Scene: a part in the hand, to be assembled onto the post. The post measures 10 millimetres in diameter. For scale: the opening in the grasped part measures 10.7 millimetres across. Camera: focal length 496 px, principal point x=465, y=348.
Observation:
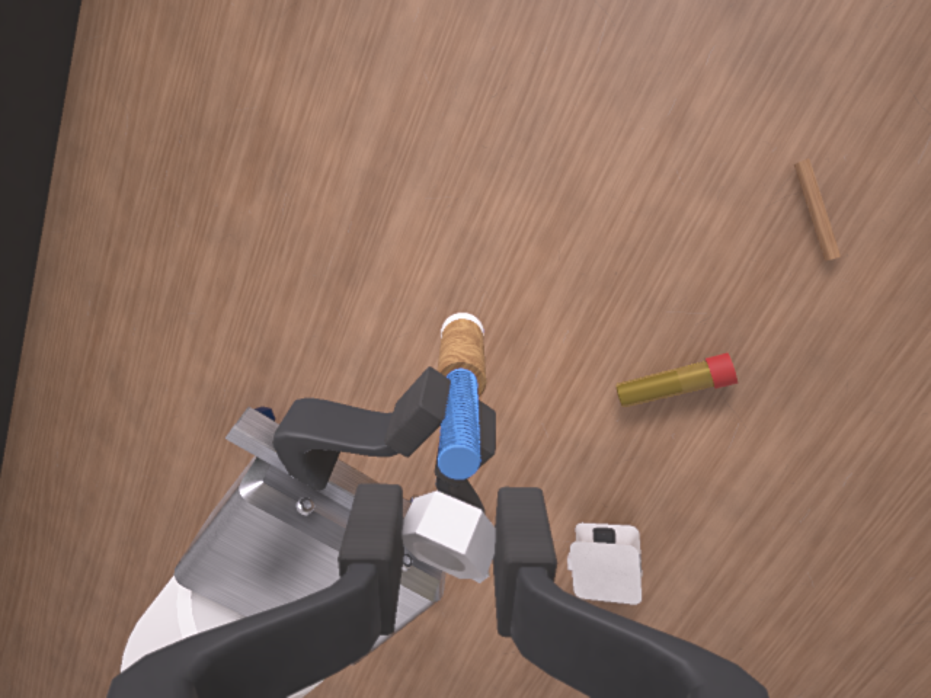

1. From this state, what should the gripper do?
Swing the part's tail end 22° to the right and 26° nearer to the camera, pivoting on its leading end. Then guide it straight on.

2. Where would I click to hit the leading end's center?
x=457, y=515

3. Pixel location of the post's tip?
x=458, y=463

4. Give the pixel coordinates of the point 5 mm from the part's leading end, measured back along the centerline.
x=446, y=539

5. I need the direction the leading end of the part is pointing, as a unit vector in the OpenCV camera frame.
[0.39, -0.71, 0.59]

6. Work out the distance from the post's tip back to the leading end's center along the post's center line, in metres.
0.016

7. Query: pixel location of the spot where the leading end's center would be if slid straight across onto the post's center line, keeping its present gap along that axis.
x=457, y=515

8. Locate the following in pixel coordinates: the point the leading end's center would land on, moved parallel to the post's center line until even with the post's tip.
x=458, y=463
